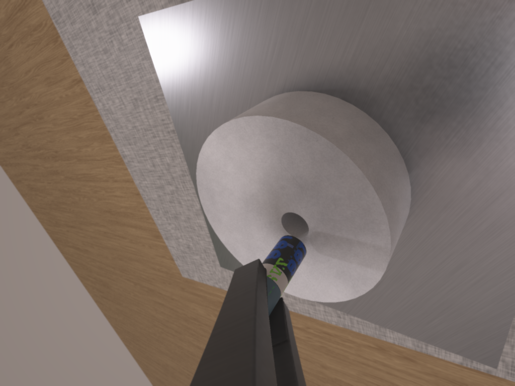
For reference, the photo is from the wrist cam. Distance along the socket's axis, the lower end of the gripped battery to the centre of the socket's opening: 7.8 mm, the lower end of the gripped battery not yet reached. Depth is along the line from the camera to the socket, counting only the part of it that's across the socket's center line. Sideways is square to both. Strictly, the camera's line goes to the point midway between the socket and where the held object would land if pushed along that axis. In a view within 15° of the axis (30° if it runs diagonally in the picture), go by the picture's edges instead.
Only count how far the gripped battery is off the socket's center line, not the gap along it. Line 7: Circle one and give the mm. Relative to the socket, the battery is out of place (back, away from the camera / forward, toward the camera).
Back, away from the camera, 4.4 mm
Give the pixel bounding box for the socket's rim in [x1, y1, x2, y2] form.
[281, 212, 308, 237]
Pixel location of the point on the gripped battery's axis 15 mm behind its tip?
x=279, y=267
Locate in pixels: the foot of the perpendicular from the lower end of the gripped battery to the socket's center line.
x=286, y=234
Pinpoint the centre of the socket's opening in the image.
x=294, y=225
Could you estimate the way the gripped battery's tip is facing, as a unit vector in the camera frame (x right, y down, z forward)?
[0.49, -0.47, 0.73]
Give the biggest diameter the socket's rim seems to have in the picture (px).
31
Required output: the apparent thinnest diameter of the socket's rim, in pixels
21
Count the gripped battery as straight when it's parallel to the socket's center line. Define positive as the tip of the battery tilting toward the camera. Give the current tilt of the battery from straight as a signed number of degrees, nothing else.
-5
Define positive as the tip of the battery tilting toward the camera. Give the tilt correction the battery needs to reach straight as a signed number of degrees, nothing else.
5
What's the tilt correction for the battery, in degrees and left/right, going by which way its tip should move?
2° right
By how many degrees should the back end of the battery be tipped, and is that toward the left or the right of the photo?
2°, toward the left.
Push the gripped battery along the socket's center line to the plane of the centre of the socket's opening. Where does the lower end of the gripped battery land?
x=300, y=237
